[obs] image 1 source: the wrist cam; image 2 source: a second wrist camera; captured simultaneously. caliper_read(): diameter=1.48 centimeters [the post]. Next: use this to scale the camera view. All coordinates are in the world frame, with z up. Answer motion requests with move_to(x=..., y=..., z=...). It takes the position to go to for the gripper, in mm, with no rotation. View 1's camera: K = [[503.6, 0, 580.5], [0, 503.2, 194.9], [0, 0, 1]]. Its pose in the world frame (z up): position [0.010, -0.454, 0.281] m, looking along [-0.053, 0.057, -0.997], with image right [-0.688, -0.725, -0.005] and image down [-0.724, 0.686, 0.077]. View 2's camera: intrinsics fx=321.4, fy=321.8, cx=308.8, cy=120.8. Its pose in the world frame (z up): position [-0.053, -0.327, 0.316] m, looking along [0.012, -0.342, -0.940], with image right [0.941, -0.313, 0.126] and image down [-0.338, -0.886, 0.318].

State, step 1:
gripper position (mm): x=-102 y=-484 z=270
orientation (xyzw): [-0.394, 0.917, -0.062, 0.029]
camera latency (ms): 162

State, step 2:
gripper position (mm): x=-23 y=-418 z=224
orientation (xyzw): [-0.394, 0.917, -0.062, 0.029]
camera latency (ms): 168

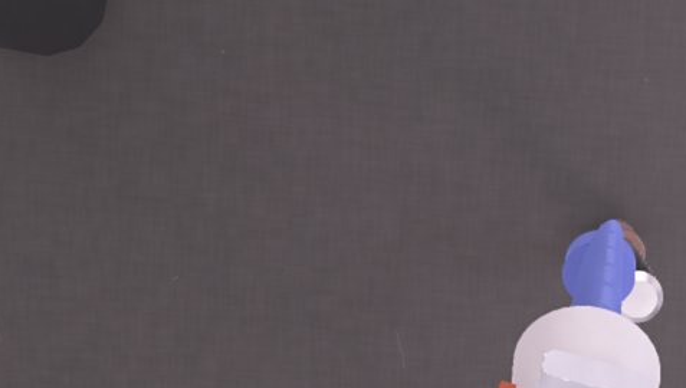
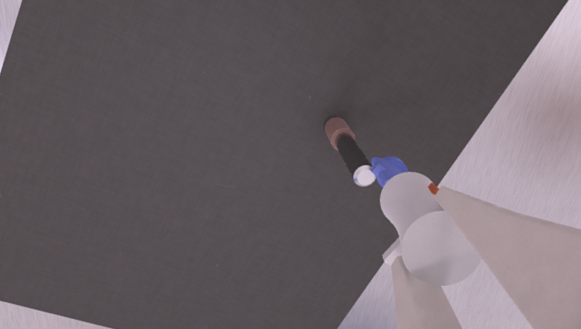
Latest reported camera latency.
168 ms
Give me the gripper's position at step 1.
x=-102 y=-484 z=270
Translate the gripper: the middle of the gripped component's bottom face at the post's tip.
move_to(x=-38, y=-418, z=222)
